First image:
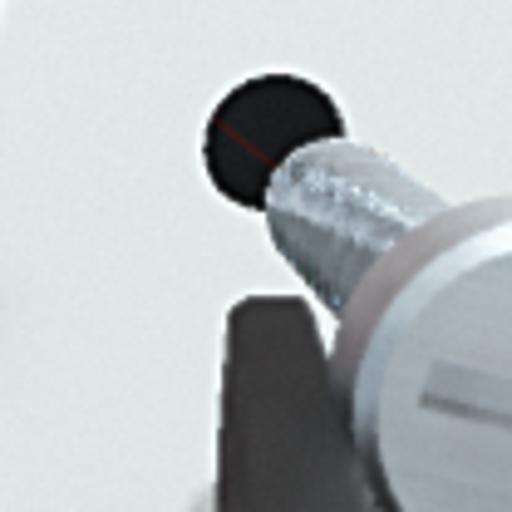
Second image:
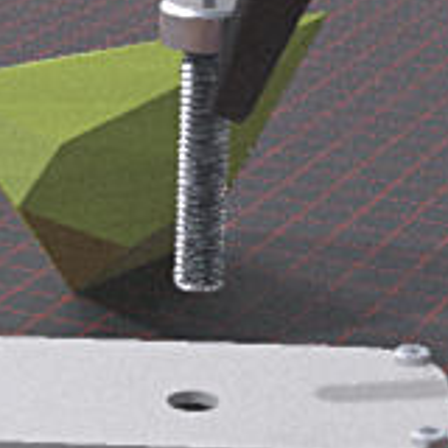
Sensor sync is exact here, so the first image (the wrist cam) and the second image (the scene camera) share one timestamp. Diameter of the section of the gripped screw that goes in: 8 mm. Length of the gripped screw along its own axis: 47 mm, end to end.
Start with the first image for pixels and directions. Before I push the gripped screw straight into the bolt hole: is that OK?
Yes. It's lined up and straight, so guide it straight in.
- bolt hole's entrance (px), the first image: [275, 145]
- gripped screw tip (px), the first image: [334, 207]
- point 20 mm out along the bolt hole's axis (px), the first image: [333, 200]
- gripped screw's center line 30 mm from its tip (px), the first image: [455, 322]
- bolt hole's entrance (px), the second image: [193, 401]
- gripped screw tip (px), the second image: [198, 283]
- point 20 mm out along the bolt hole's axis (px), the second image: [197, 289]
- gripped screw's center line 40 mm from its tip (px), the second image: [207, 45]
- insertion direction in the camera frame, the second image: [0.01, 0.91, 0.42]
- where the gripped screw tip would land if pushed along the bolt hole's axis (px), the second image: [194, 401]
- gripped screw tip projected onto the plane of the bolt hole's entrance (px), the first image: [273, 149]
